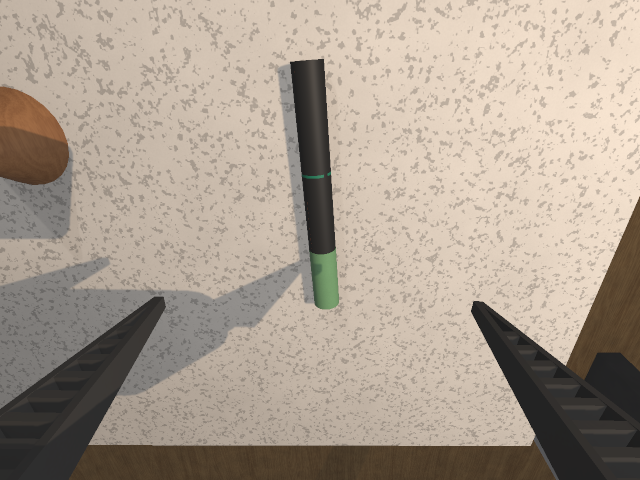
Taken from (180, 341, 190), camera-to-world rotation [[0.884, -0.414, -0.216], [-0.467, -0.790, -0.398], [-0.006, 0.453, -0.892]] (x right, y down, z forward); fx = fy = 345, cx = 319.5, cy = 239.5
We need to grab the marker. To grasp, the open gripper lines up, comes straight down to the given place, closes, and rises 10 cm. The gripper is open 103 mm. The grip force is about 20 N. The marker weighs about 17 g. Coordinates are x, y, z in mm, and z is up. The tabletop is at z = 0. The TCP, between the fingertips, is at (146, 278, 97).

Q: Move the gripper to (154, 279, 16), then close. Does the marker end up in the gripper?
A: No

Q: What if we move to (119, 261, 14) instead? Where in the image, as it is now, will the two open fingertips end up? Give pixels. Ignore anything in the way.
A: (204, 253) and (380, 256)
